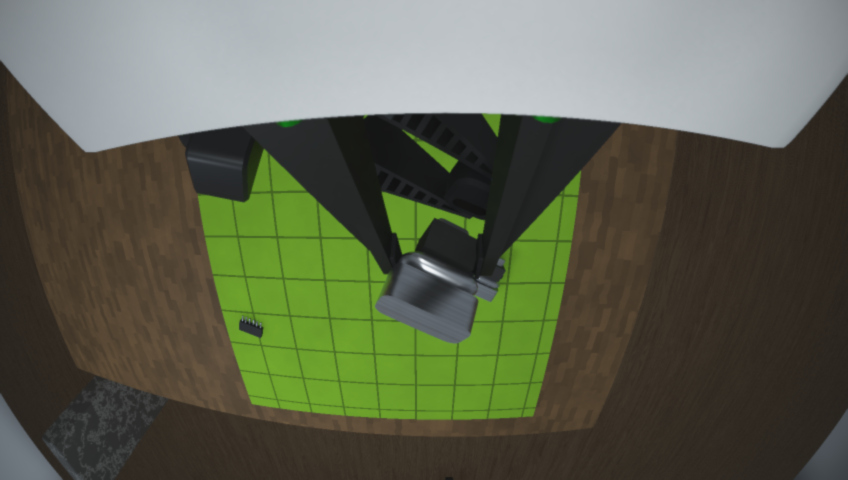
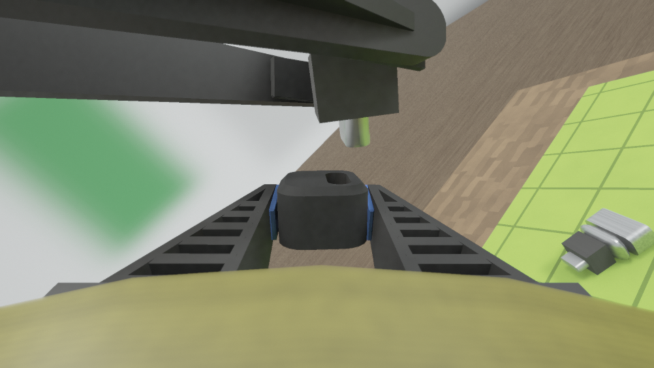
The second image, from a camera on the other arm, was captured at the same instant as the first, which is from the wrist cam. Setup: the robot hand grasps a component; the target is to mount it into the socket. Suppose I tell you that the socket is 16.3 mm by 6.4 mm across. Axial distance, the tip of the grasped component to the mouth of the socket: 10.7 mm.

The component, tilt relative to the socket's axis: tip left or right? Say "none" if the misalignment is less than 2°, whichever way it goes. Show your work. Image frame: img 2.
Tip at (354, 140)
10 mm back along its center line: (350, 101)
If it were straight, that would be at (355, 101)
The difference has a component of 4.3 px left
At about 3.99 px/mm, that's 4.3 / 3.99 = 1.1 mm
Its tail end leans asin(1.1 / 10) = 6° that way, so its tip points right
Answer: right
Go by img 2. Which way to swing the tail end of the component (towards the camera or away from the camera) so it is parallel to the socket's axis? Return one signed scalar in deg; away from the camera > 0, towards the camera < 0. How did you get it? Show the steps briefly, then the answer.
If it were straight, the component would be seen about 85° from end-on
It's seen about 78° from end-on
Its tail end leans 85 - 78 = 7° towards the camera, so its tip points away from the camera
Answer: 7
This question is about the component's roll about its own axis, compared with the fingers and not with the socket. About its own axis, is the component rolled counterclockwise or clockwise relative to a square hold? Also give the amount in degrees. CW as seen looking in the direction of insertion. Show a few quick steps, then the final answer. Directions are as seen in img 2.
Across its tip, its midline runs from (343, 142) to (365, 139)
Square in the fingers, that would run from (345, 143) to (363, 138)
So it's rolled about 25° clockwise
Answer: 25° clockwise
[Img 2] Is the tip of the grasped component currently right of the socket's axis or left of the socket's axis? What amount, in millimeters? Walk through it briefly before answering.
Tip at (354, 140), socket at (337, 177)
Gap along the axis ≈ 10.7 mm
Pushed straight in, it lands at (353, 180)
Its miss has a component of 16.5 px right
Scale that way ≈ 3.65 px/mm
Offset = 16.5 / 3.65 = 4.5 mm
Answer: 4.5 mm right
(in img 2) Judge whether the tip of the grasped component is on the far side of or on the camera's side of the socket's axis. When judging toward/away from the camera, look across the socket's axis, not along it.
camera's side
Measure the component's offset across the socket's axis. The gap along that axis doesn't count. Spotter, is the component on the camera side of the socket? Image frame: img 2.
Yes
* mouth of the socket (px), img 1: (469, 207)
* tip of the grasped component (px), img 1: (452, 227)
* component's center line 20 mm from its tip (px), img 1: (440, 264)
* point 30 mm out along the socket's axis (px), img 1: (457, 268)
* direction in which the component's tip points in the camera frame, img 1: [0.28, -0.75, 0.60]
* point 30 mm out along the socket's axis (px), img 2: (337, 64)
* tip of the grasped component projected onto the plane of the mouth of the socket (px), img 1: (457, 207)
